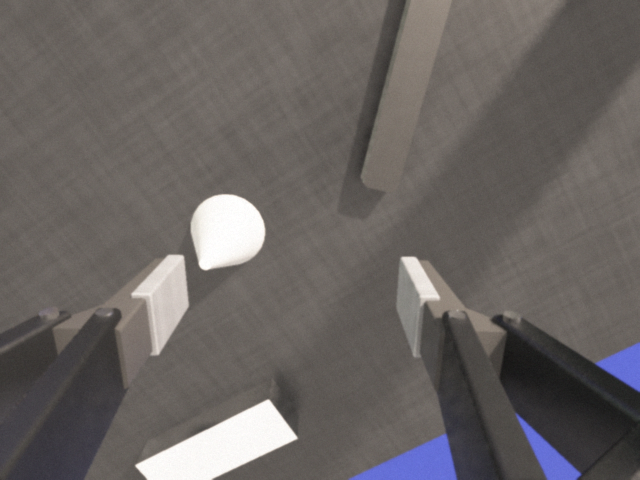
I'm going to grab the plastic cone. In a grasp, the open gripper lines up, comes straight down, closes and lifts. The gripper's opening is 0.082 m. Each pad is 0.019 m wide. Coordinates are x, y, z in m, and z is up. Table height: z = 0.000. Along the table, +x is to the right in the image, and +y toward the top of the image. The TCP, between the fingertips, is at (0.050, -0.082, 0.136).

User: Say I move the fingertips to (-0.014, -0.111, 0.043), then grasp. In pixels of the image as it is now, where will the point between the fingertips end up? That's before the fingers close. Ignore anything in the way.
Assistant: (198, 262)

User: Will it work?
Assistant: Yes.

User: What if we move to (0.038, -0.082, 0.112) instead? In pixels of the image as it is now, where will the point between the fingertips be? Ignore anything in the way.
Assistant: (269, 260)

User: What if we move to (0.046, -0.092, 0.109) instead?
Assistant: (288, 277)

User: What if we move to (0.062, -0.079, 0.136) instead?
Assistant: (321, 274)

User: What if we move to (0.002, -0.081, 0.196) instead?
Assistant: (89, 374)
